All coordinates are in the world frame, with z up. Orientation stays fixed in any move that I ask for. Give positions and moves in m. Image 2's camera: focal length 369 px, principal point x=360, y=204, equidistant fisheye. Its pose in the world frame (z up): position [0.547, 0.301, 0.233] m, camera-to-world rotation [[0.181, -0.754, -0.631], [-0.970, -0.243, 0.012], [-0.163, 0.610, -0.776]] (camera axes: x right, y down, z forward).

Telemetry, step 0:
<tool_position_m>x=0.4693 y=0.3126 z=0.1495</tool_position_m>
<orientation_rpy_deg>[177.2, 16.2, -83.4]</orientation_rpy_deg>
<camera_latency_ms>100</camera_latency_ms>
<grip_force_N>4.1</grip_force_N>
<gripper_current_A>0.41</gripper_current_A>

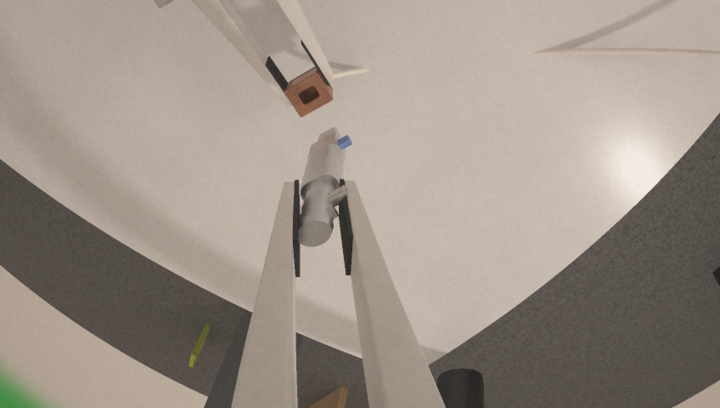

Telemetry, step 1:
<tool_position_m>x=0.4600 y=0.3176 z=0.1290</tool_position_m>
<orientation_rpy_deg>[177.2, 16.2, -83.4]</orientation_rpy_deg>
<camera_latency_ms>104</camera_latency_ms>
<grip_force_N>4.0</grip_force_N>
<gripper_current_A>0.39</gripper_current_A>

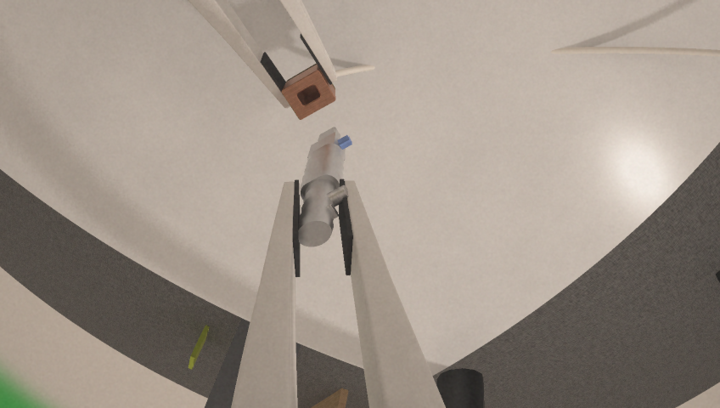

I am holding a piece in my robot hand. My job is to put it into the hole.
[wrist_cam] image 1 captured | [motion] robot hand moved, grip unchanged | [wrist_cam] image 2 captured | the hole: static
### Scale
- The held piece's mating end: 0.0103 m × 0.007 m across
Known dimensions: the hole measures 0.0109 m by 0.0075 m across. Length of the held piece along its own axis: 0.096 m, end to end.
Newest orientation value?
[177.2, 16.2, -83.4]
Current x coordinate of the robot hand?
0.4600
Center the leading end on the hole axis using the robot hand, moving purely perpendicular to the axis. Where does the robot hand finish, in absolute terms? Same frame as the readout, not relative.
x=0.4799 y=0.3320 z=0.1293
